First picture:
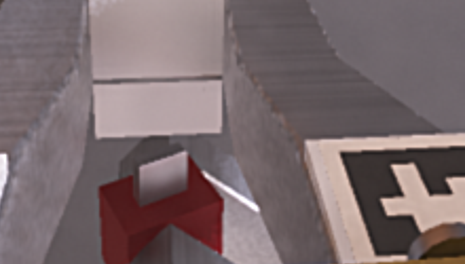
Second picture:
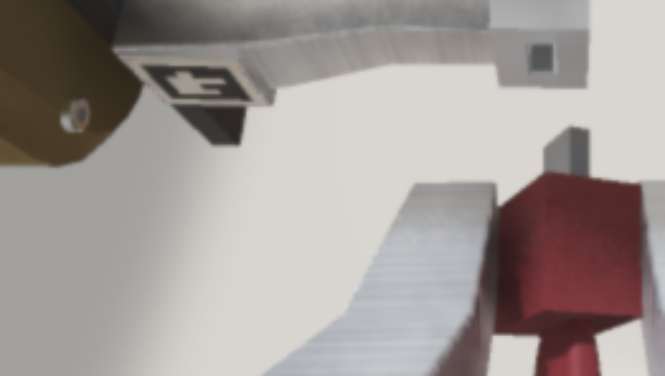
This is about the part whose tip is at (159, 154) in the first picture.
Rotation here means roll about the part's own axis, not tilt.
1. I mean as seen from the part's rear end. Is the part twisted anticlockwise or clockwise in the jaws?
Clockwise
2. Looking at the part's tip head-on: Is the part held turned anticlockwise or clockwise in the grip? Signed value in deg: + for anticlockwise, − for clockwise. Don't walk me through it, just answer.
24
